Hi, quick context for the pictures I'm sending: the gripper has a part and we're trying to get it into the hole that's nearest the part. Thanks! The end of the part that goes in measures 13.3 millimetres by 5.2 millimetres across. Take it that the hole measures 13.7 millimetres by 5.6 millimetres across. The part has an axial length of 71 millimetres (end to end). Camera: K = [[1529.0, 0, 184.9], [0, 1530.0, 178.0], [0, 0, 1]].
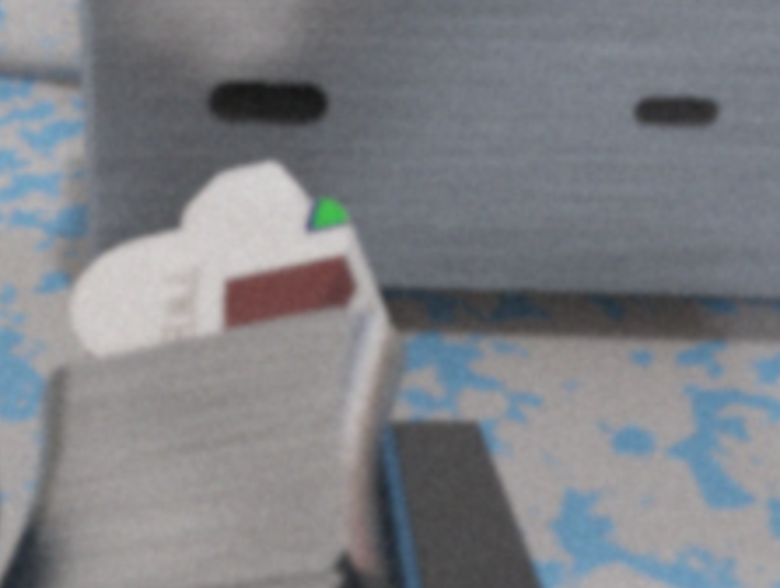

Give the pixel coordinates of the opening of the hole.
(268, 103)
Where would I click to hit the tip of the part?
(250, 178)
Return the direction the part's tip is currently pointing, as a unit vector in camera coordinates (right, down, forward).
[0.12, -0.59, 0.80]
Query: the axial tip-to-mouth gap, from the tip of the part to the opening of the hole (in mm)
12.1 mm
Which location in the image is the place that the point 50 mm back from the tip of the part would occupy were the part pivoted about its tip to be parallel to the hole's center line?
(243, 515)
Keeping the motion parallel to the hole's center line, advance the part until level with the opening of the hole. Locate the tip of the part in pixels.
(251, 121)
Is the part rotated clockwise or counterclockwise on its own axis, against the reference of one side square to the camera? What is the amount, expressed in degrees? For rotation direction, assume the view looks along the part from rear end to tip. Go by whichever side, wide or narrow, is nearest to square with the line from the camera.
counterclockwise, 26.8°
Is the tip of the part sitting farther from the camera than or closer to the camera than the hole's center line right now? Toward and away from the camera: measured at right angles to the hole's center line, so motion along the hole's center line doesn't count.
farther
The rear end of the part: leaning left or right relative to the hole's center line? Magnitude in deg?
left, 4.6°
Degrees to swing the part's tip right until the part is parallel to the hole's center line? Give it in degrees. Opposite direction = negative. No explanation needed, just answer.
-4.6
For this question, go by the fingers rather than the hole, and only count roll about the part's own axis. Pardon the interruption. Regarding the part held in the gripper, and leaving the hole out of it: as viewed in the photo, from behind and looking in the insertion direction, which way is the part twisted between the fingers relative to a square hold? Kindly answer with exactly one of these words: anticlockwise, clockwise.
anticlockwise
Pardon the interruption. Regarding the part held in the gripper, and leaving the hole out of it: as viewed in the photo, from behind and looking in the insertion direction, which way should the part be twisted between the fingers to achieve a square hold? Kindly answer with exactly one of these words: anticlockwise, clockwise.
clockwise
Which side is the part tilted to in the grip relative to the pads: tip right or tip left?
right
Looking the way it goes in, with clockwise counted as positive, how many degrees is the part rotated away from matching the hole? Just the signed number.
-20.8
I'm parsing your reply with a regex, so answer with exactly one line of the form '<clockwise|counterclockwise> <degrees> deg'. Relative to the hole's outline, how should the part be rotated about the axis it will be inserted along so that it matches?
clockwise 20.8 deg
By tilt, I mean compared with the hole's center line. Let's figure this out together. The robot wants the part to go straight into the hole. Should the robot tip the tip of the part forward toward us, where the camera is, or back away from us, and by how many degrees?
Back away from us, 4.1 degrees.
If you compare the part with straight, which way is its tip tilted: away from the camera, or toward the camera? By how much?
Toward the camera, 4.1 degrees
